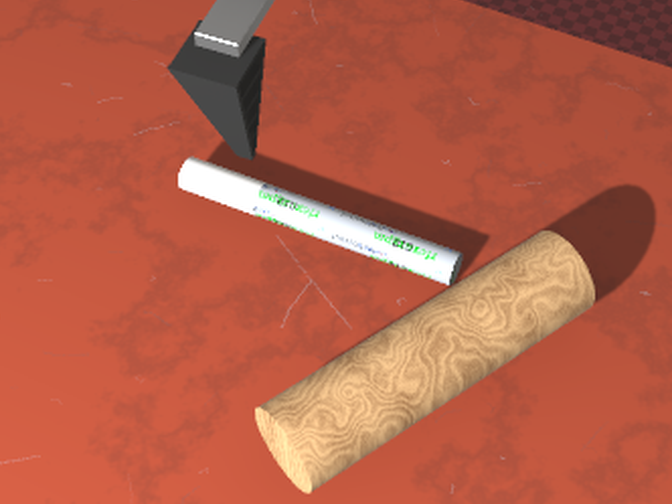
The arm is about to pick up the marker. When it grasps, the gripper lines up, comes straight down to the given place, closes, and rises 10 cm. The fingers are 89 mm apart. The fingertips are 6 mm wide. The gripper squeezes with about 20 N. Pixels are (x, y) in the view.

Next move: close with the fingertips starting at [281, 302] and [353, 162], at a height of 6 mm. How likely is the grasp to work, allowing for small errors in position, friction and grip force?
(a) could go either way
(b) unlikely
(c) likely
c
